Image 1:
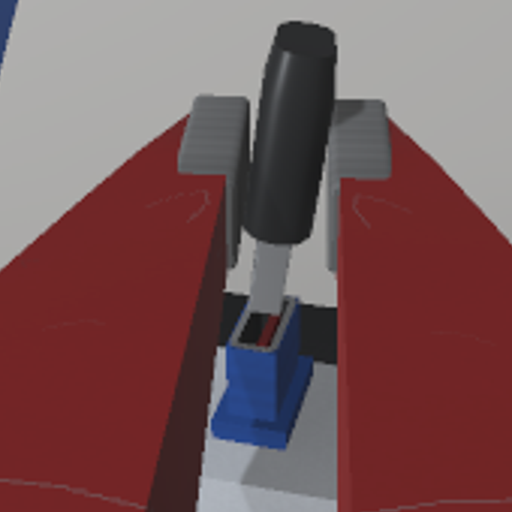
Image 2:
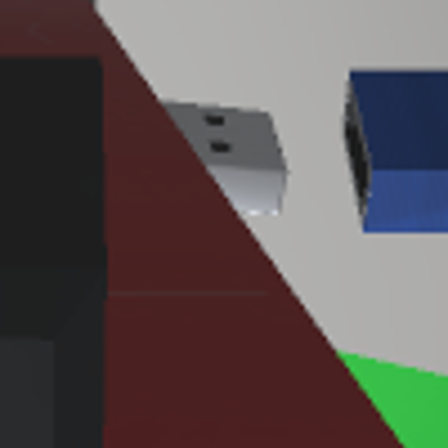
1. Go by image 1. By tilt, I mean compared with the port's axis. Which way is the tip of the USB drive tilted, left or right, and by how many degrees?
Left, 7 degrees
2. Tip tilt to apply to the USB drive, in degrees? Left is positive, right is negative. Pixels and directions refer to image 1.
-7°
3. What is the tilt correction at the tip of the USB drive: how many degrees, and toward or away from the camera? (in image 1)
2° toward the camera
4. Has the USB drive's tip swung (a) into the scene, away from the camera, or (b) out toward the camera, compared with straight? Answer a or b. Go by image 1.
a
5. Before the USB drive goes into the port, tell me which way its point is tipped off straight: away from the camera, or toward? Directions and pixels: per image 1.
Away
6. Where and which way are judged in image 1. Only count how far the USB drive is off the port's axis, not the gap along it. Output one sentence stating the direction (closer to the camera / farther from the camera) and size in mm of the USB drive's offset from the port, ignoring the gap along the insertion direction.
The USB drive is 3 mm closer to the camera.
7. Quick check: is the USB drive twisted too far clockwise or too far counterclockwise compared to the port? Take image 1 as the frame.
counterclockwise
